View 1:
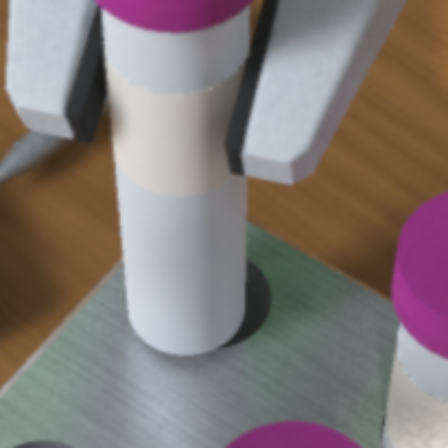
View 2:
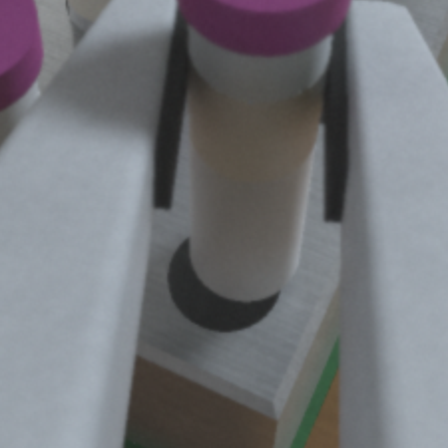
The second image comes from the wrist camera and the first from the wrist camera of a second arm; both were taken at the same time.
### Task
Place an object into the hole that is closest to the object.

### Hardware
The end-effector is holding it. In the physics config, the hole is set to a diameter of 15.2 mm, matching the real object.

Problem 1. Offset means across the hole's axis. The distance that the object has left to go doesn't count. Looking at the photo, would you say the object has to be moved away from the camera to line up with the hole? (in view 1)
Yes
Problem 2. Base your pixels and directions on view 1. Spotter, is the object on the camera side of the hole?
Yes
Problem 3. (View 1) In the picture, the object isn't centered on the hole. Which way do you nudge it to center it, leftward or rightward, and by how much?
Rightward, 3.2 mm
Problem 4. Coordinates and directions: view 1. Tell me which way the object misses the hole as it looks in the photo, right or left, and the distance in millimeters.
Left, 3.2 millimeters
